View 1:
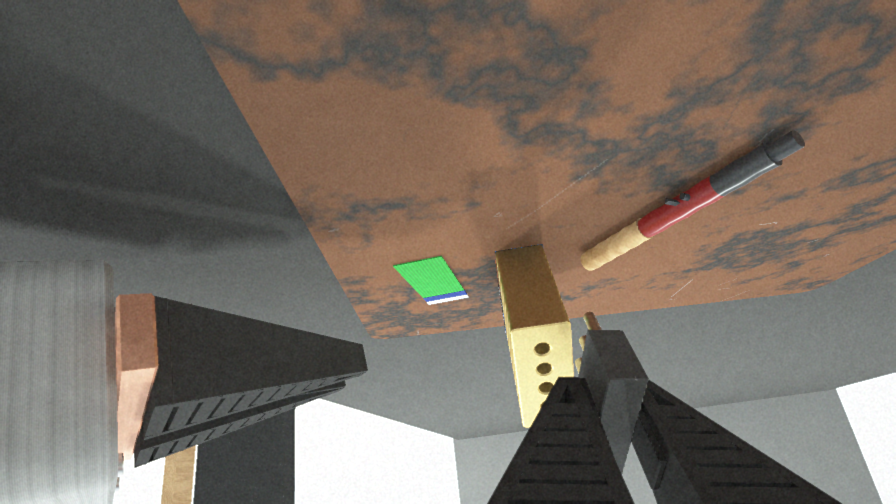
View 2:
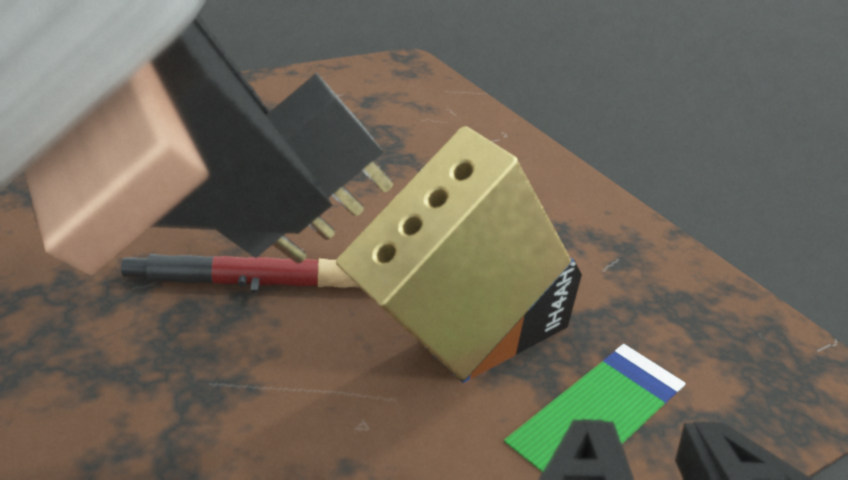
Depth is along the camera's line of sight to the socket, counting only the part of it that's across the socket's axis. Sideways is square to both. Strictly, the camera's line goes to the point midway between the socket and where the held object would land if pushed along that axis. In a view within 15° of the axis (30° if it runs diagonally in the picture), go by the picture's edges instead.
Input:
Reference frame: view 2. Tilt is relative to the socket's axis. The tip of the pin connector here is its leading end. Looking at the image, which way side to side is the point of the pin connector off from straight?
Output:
Right
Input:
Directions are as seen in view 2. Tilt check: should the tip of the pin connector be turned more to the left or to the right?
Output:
left
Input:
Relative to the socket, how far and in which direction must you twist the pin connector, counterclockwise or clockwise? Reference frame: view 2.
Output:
Twist it 11.6° counterclockwise.
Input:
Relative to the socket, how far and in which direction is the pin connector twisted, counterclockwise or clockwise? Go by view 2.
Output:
It's twisted 11.6° clockwise.
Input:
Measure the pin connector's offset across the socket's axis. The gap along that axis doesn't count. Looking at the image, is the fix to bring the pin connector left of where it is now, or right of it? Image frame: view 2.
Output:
The fix is to bring it right.
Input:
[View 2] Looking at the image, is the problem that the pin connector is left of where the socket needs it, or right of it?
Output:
It's left of it.
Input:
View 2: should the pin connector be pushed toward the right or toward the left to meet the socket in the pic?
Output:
toward the right
